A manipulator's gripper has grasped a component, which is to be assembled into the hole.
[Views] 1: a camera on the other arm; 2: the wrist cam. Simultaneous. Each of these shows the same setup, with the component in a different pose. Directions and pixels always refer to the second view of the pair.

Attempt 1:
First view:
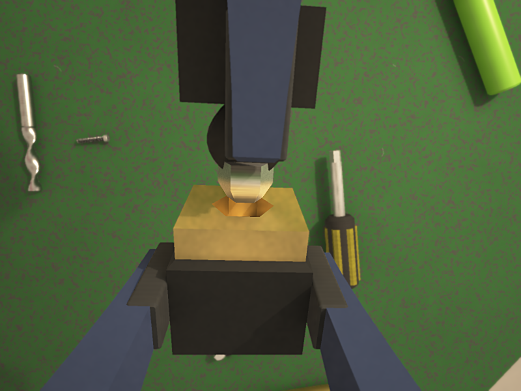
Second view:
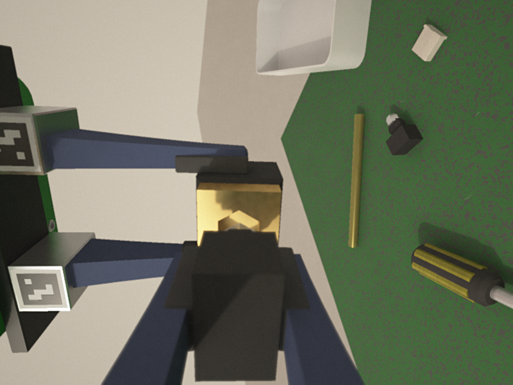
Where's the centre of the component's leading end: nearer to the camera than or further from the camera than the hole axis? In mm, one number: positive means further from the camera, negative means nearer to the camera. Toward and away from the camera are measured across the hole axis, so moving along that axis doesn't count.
0.4
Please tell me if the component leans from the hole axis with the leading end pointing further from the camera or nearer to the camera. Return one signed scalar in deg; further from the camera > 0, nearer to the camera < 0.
0
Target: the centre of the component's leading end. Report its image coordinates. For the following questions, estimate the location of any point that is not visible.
(239, 236)
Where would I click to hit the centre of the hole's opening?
(238, 232)
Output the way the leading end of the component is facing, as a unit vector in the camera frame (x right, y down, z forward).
[-0.05, -0.33, 0.94]
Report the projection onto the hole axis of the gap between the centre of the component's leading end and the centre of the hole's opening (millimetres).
1.9

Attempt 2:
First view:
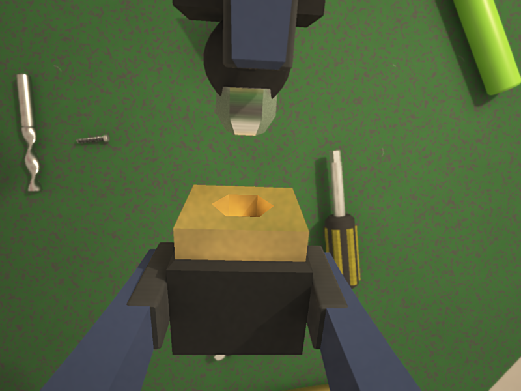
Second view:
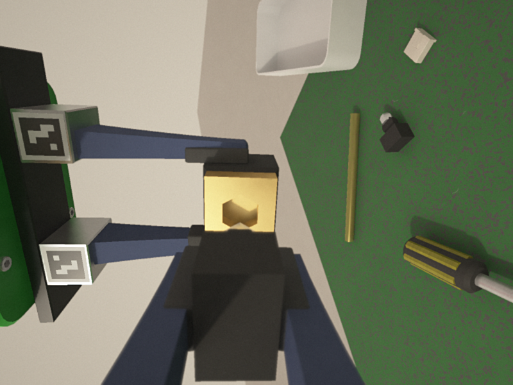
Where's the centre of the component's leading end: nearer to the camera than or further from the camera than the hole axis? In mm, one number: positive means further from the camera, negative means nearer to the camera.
0.0
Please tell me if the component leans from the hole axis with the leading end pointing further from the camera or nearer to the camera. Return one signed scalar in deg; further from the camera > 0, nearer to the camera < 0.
0
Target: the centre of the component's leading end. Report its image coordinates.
(239, 236)
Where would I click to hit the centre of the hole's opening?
(240, 213)
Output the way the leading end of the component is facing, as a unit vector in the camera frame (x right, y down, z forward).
[-0.05, -0.33, 0.94]
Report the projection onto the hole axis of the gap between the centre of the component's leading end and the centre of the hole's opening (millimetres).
16.7

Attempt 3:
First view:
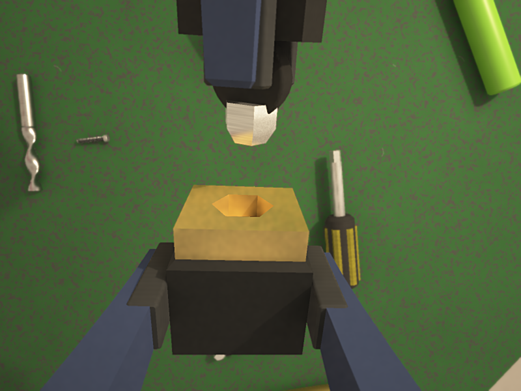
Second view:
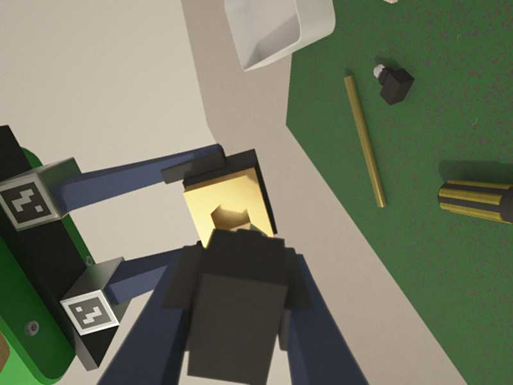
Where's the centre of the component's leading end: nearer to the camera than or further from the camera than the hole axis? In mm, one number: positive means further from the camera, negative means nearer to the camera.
-0.9
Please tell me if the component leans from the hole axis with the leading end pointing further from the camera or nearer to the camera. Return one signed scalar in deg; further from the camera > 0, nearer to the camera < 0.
-2
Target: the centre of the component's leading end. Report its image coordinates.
(248, 235)
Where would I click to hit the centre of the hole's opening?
(230, 218)
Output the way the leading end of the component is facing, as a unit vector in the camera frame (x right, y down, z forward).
[0.04, -0.35, 0.93]
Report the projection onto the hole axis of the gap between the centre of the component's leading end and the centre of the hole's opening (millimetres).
13.7

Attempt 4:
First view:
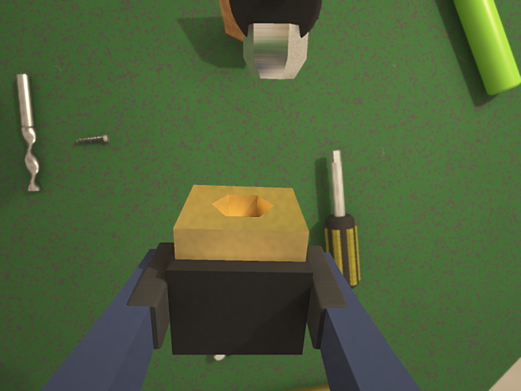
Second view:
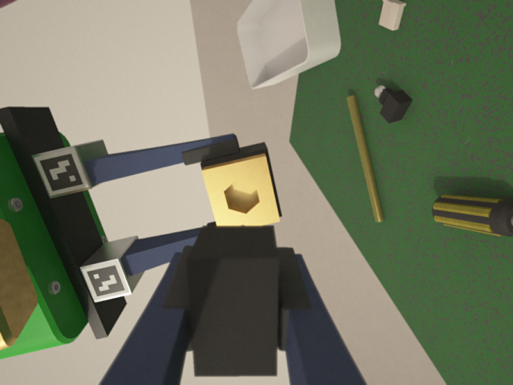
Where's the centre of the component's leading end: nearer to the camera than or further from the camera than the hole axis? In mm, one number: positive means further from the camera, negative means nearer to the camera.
5.1
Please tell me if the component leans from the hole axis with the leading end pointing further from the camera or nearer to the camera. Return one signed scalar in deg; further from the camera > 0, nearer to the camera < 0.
1
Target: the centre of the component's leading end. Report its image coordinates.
(243, 239)
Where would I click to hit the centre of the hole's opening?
(241, 196)
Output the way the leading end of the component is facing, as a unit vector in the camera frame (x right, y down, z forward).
[0.00, -0.24, 0.97]
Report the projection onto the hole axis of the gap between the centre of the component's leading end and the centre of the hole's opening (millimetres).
27.5

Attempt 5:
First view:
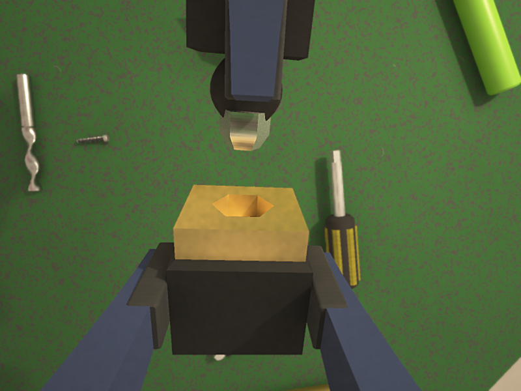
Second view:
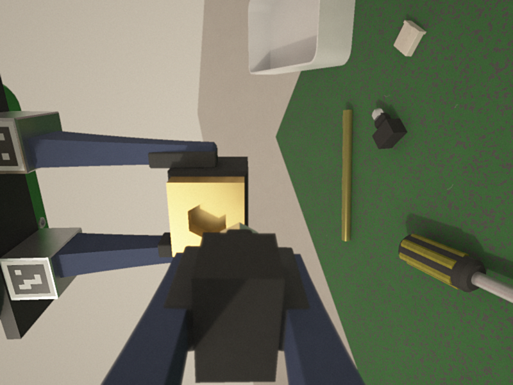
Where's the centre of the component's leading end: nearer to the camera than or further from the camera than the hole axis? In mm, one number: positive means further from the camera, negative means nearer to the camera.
-2.0
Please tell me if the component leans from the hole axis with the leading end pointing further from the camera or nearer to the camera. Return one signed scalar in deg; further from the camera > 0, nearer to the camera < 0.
-2
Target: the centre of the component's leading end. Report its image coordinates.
(239, 235)
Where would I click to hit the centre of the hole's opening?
(207, 221)
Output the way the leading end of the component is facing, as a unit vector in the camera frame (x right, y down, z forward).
[-0.05, -0.36, 0.93]
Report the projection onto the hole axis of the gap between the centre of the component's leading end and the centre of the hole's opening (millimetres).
11.0

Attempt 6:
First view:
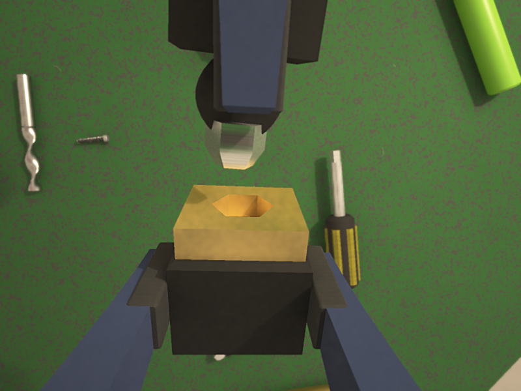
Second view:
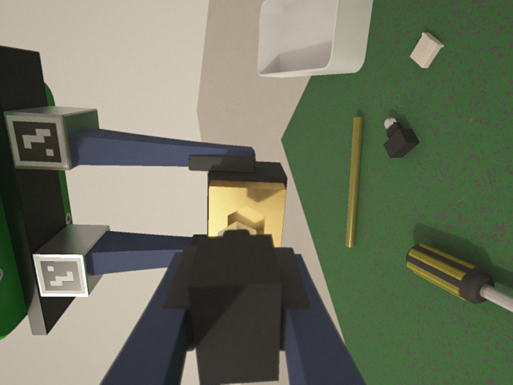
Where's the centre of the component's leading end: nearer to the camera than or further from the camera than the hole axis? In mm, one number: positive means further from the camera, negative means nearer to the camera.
-2.3
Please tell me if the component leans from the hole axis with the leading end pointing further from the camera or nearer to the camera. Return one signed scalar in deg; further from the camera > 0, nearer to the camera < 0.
-4
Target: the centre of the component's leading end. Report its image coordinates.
(237, 234)
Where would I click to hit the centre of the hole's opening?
(246, 225)
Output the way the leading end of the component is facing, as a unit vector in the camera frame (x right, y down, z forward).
[-0.06, -0.39, 0.92]
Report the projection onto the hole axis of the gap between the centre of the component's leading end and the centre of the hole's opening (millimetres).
10.4
